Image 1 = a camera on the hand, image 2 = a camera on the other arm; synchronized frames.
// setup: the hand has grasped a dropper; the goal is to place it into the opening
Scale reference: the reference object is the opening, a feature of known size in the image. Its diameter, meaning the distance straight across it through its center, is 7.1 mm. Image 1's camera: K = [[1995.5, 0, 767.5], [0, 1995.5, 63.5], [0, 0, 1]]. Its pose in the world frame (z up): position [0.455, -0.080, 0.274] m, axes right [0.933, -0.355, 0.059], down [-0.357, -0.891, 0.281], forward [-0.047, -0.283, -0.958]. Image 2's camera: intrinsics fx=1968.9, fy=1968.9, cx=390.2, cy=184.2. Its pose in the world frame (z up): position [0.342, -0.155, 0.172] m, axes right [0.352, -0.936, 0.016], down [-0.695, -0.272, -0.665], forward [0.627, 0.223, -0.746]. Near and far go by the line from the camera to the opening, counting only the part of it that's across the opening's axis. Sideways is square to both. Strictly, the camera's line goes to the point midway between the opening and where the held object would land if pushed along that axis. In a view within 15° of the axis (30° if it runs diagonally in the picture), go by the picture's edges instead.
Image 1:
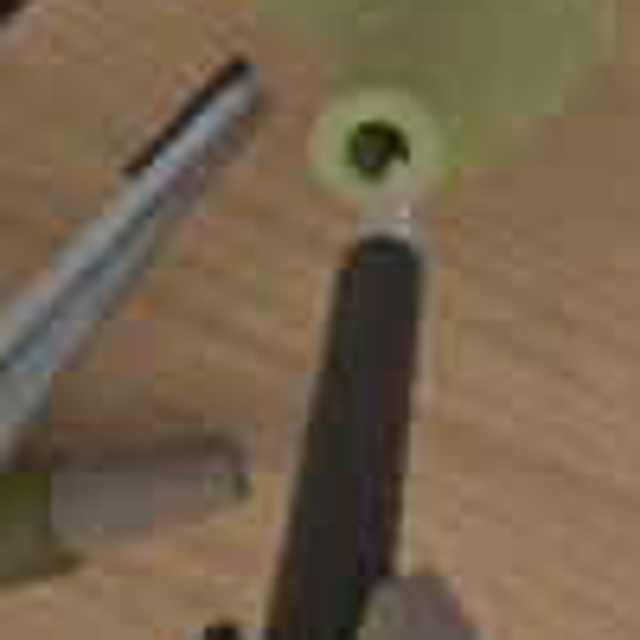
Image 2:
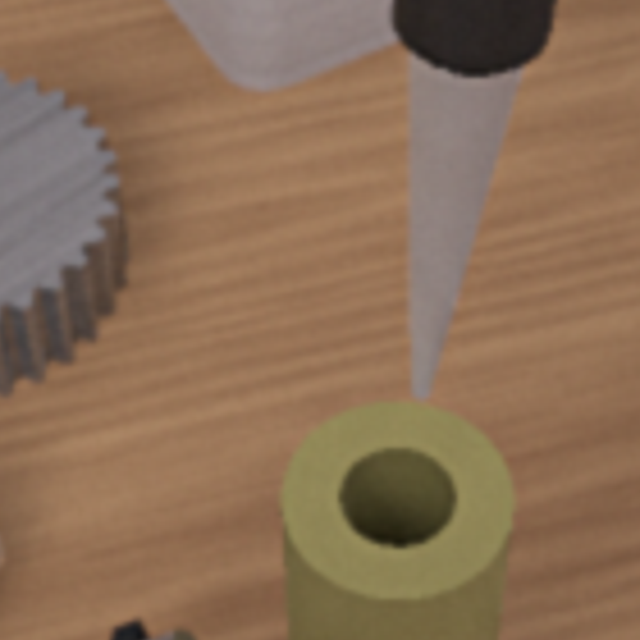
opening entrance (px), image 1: (377, 152)
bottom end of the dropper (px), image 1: (397, 163)
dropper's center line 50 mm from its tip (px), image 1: (365, 380)
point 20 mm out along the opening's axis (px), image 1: (350, 219)
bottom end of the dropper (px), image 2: (420, 391)
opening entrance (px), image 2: (397, 496)
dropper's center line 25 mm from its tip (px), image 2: (463, 79)
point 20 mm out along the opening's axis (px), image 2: (404, 287)
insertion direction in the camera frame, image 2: [-0.02, 0.67, 0.75]
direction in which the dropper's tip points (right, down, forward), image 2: [-0.07, 0.69, 0.72]
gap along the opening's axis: 6.7 mm
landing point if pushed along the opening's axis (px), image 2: (417, 455)
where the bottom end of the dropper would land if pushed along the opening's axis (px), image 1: (405, 142)
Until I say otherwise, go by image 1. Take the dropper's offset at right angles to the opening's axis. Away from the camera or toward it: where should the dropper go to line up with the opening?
Away from it
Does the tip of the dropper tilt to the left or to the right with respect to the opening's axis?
left
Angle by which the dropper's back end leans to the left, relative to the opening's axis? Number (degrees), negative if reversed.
-3.9
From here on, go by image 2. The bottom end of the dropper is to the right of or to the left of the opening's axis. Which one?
right
